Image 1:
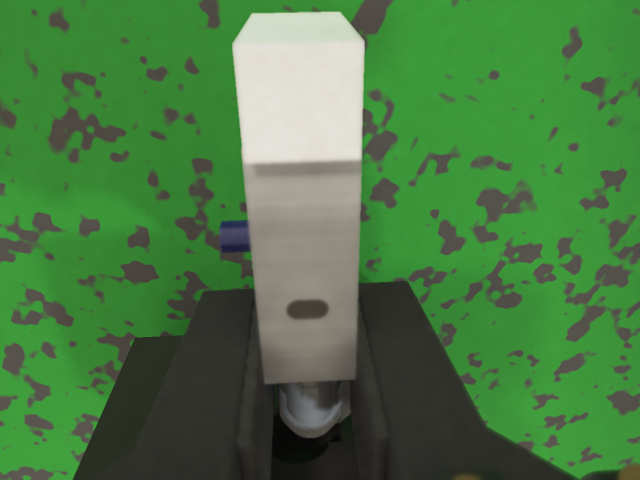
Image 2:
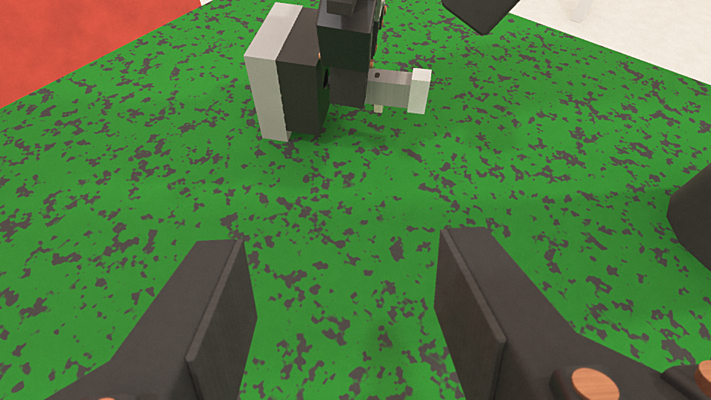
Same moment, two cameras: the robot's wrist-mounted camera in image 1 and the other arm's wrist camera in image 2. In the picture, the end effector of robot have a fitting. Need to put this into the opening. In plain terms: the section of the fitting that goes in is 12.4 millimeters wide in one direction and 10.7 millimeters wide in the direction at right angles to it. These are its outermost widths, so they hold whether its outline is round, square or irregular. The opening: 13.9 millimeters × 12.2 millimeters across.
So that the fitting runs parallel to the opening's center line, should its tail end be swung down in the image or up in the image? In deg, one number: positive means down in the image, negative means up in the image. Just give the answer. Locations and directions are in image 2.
2
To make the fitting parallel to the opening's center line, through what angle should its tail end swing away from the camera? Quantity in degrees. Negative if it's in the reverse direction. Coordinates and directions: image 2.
2
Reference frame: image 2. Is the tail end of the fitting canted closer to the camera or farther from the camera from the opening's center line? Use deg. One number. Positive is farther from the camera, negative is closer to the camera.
-2
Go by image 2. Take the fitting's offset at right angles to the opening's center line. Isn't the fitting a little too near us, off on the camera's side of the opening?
Yes
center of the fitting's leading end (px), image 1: [310, 420]
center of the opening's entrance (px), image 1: [297, 432]
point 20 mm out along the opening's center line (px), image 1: [291, 343]
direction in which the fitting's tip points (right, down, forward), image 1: [0.01, 0.87, 0.50]
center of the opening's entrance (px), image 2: [326, 78]
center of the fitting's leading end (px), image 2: [329, 81]
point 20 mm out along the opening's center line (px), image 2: [355, 83]
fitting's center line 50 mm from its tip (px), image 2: [405, 90]
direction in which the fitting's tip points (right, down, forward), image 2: [-0.98, -0.14, 0.12]
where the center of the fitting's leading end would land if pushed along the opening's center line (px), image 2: [325, 81]
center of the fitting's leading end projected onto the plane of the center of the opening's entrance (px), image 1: [311, 430]
